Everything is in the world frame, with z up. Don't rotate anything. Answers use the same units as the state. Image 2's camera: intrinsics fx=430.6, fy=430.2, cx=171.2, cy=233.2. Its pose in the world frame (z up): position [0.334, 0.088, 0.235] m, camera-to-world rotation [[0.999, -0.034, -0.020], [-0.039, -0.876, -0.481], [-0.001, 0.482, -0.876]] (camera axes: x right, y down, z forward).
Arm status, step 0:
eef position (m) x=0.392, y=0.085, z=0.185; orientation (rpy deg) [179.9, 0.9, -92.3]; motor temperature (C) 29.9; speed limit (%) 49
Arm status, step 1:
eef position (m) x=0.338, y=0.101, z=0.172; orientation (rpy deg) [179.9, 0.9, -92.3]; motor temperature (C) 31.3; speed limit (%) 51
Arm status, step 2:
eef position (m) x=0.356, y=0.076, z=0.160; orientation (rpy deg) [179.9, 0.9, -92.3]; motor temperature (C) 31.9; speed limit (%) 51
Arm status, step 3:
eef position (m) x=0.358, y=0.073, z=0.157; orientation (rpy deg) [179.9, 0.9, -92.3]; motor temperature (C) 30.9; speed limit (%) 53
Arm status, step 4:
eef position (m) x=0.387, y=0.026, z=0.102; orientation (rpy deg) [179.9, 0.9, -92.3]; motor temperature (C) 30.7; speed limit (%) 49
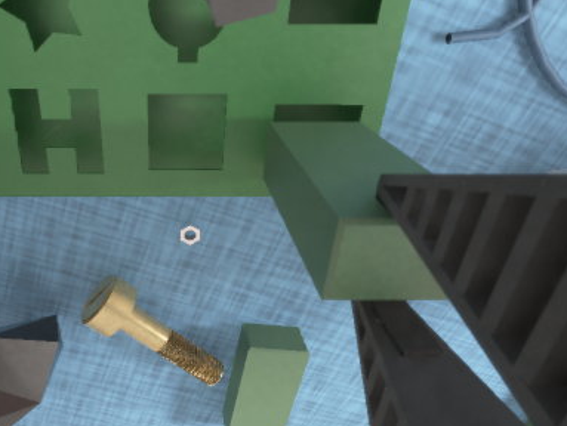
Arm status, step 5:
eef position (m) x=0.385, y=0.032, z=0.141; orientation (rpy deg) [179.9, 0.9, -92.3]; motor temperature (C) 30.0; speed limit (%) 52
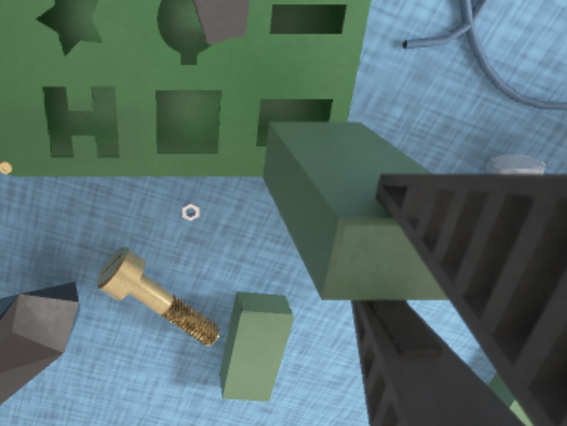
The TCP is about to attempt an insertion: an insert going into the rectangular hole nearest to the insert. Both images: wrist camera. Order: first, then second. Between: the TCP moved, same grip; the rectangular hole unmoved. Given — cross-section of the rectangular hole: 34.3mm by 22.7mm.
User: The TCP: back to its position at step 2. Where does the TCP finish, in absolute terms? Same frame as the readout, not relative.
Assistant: x=0.356, y=0.076, z=0.160
